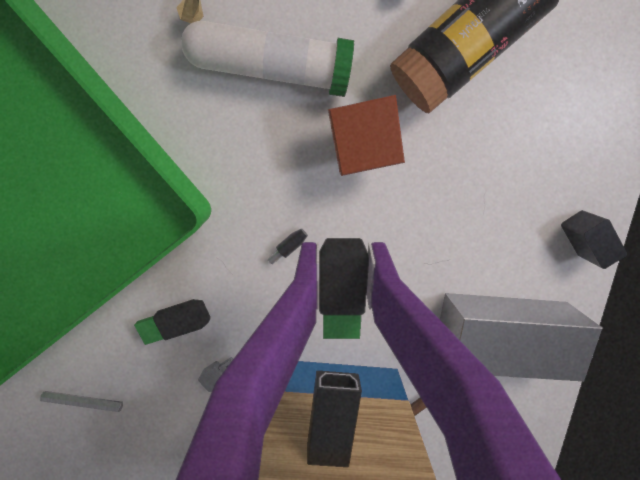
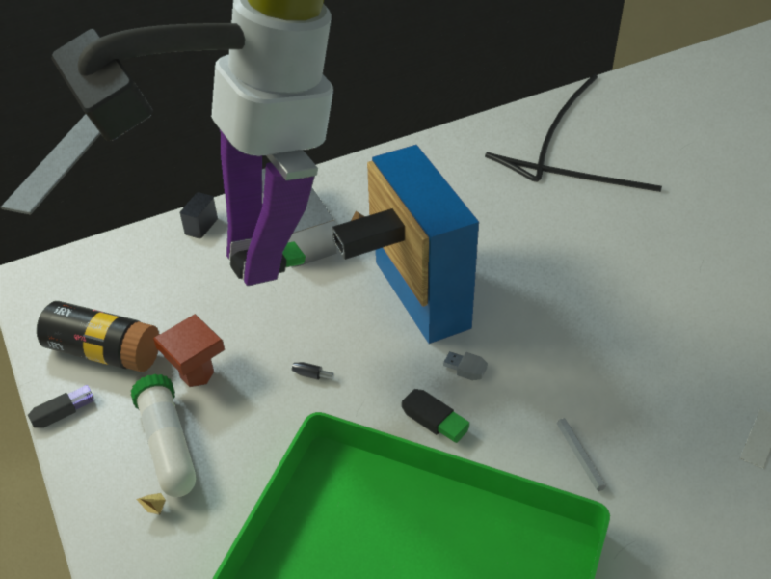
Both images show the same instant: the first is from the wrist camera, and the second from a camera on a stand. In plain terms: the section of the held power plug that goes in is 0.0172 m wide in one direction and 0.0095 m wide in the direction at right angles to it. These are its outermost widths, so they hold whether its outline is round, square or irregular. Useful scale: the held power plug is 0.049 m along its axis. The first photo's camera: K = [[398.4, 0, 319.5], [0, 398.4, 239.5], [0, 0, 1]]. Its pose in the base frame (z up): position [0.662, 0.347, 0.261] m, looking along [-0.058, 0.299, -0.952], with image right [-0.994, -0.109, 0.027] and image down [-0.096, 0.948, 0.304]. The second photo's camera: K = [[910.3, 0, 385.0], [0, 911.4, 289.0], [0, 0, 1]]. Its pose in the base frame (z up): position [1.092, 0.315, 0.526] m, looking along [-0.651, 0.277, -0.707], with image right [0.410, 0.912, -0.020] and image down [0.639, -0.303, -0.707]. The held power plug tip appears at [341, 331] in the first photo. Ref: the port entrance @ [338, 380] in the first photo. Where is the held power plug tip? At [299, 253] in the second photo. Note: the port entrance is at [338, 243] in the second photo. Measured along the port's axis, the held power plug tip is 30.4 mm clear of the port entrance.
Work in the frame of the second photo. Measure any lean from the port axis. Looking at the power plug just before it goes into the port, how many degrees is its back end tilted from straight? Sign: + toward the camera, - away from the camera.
+14°
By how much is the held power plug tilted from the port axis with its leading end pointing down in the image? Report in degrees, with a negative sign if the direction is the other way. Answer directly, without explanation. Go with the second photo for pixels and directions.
5
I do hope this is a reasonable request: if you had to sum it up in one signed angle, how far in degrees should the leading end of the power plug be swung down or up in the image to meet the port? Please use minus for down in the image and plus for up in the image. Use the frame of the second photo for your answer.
+5°
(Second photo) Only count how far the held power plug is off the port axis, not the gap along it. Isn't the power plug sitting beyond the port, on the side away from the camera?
No
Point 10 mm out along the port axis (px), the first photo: [340, 364]
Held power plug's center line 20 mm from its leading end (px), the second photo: [273, 259]
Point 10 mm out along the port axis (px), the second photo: [325, 247]
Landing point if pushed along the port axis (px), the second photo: [339, 241]
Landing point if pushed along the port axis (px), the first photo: [333, 385]
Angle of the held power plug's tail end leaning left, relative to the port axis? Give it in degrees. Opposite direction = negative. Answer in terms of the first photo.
4
